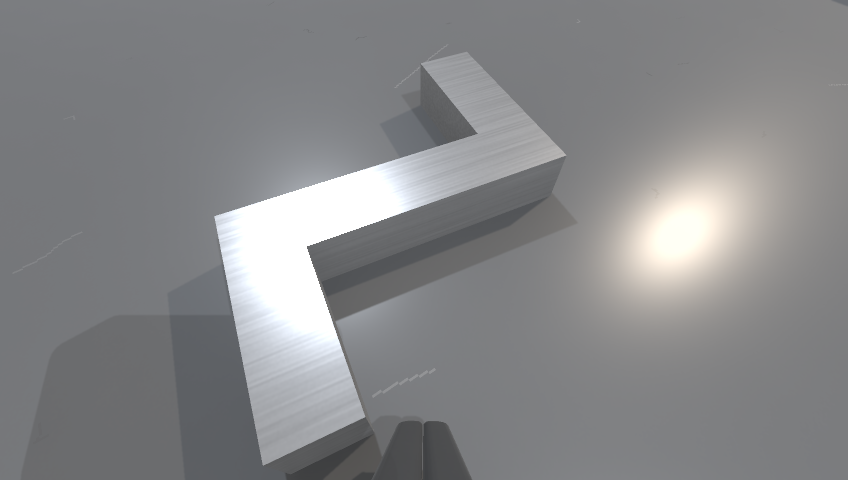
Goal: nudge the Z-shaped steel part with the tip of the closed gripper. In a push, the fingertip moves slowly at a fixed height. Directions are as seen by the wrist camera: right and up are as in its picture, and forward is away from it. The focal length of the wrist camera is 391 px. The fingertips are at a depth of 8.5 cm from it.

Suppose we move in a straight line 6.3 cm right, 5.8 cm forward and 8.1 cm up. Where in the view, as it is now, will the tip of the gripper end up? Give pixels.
(596, 132)

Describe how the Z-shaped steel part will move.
It slides along with almost no turn.
